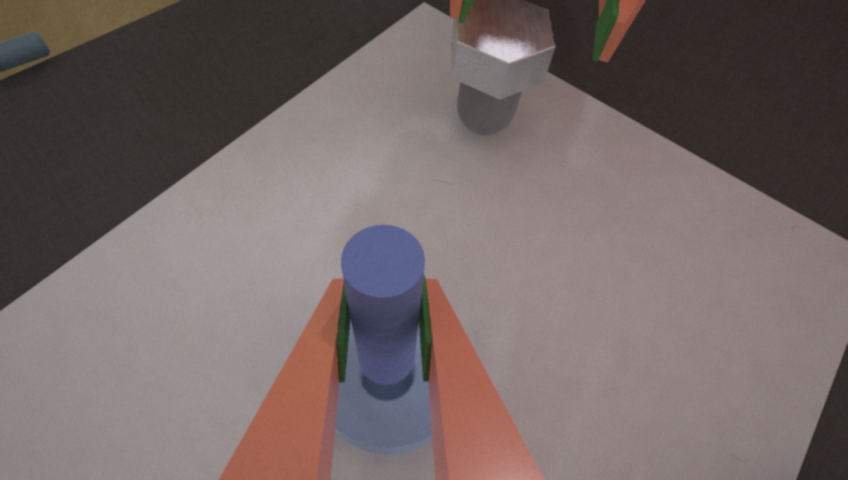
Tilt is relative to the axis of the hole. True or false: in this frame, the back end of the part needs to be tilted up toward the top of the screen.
False

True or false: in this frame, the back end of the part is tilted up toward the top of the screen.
True

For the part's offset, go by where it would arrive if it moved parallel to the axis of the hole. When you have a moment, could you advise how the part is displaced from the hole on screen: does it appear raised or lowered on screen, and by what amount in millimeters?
Raised, 0.9 mm

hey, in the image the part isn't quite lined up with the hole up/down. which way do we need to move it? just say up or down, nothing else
down

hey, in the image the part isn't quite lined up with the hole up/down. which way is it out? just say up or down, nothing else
up
